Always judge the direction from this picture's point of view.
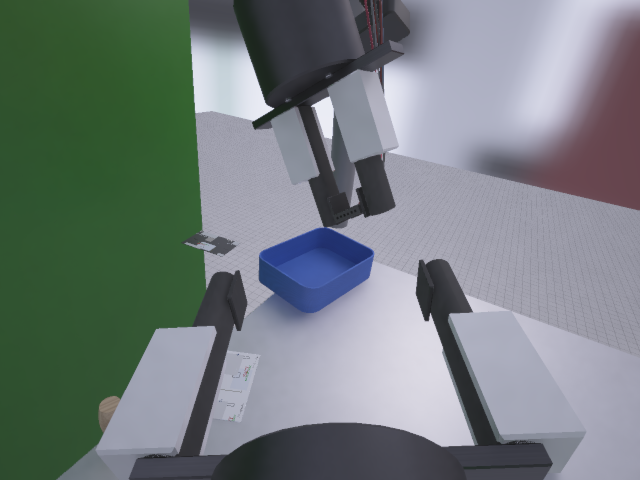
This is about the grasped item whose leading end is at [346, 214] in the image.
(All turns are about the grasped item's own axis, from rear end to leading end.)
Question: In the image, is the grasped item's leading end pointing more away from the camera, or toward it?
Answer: Toward

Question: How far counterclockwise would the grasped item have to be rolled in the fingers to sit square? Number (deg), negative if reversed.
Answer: -5.8
